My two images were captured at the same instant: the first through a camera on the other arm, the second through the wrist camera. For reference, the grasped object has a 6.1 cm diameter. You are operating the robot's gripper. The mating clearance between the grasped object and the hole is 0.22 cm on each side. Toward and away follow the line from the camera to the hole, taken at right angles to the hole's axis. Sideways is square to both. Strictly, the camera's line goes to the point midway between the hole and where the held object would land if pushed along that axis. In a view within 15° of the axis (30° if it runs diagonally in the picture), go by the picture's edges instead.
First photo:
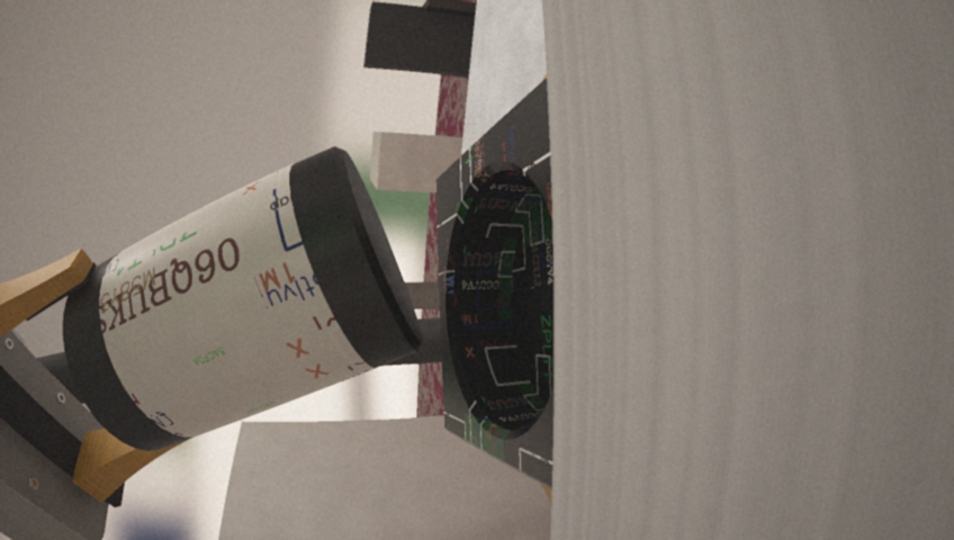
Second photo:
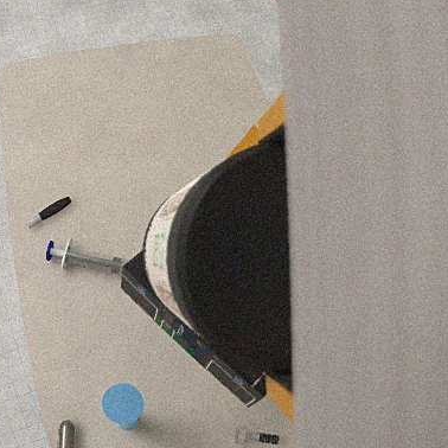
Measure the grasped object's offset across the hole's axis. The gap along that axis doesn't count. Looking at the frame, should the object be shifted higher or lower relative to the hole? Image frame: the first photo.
Lower
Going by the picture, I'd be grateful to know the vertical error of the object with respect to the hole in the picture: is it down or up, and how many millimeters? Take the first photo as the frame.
Up, 14.2 mm
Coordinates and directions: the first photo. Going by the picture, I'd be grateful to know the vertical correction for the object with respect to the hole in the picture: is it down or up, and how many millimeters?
Down, 14.2 mm
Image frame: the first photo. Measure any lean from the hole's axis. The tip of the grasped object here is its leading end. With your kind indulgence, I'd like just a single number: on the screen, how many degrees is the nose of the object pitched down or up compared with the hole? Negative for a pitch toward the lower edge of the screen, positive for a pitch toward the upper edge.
+23°
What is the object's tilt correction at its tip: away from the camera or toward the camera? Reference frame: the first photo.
The tip needs 17° away from the camera.
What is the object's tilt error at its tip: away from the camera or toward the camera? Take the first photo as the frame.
The tip is off by 17° toward the camera.
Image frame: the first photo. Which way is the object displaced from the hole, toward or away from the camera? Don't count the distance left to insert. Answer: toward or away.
away
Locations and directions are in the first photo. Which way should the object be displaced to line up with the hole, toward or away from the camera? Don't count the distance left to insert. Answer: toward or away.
toward
